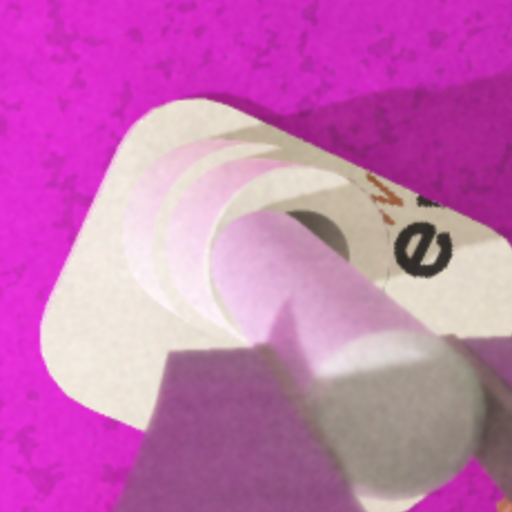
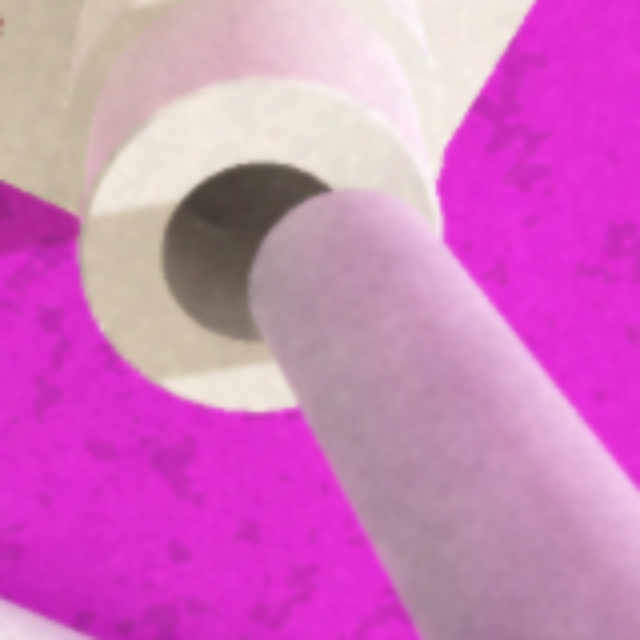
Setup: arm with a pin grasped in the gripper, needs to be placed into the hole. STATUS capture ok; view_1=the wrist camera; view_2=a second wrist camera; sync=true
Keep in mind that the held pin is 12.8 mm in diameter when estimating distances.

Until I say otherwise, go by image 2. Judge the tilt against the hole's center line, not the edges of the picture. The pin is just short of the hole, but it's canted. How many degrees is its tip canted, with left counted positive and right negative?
+10°
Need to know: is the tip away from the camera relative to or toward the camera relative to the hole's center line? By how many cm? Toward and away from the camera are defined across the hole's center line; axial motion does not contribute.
0.14 cm away
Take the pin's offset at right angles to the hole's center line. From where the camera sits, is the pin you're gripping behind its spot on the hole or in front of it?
Behind
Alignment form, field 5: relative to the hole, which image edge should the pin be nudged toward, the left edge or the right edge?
Left edge
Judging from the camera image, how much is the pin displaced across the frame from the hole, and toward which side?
5.2 mm toward the right
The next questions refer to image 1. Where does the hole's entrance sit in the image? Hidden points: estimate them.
[299, 261]
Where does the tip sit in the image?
[262, 260]
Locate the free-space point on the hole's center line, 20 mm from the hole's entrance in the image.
[363, 285]
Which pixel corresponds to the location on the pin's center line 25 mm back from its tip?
[297, 302]
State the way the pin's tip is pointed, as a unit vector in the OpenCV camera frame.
[0.10, -0.21, 0.97]
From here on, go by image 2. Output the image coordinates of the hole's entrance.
[258, 253]
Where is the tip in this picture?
[341, 275]
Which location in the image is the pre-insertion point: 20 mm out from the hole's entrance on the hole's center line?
[267, 390]
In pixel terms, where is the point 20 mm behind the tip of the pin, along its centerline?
[423, 402]
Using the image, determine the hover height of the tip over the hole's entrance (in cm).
0.20
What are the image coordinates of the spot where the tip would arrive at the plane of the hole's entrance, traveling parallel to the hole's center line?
[339, 263]
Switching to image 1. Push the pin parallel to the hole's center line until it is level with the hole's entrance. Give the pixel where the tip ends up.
[257, 258]
